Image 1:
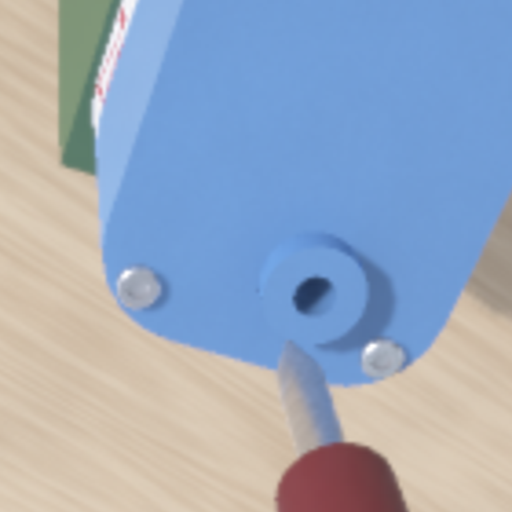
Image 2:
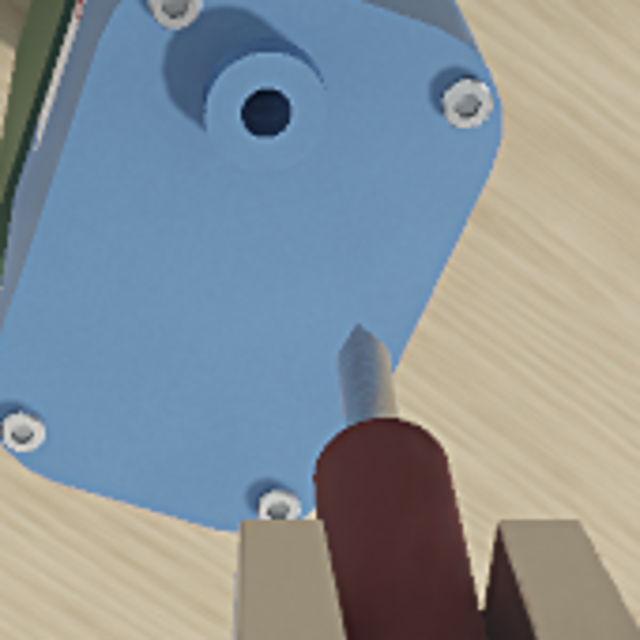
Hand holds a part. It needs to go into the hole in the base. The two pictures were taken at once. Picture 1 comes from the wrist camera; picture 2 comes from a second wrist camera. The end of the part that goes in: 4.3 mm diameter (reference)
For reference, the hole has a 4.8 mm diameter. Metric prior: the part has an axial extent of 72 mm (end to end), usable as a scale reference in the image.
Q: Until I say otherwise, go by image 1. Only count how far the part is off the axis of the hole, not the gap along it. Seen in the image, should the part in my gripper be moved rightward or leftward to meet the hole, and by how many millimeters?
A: Rightward, 3.7 mm

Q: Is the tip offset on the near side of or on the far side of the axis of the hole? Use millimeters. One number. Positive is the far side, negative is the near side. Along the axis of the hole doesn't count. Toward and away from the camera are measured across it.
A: -10.2

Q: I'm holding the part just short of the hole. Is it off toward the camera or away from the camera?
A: It's off toward the camera.

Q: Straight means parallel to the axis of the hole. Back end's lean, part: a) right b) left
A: a

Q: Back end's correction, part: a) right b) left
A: b

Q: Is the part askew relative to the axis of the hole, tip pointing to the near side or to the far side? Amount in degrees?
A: Near side, 2°

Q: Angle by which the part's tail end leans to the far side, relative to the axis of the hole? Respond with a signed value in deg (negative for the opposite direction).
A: 2

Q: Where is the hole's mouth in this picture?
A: (314, 297)

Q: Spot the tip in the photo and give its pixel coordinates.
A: (288, 342)

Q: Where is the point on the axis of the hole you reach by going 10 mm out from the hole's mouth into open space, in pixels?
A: (327, 338)

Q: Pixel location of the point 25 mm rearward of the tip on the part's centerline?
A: (334, 490)

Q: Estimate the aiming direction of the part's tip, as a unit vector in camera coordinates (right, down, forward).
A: [-0.06, -0.63, 0.77]

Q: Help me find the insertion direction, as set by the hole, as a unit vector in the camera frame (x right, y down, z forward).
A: [-0.03, -0.61, 0.79]

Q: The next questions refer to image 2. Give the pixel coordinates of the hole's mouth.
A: (266, 113)

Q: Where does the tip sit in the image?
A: (358, 326)

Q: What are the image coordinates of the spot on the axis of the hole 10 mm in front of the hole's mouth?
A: (272, 152)

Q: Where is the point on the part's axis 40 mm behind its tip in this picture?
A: (397, 584)

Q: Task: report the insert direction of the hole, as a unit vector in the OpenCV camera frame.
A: [0.03, -0.59, 0.81]

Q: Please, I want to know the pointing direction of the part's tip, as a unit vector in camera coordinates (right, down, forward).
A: [0.06, -0.57, 0.82]

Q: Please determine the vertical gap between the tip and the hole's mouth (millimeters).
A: 27.6 mm

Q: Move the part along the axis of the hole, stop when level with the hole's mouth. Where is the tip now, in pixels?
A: (330, 200)

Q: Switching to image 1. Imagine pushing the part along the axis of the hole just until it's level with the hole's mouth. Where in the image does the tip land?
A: (258, 223)
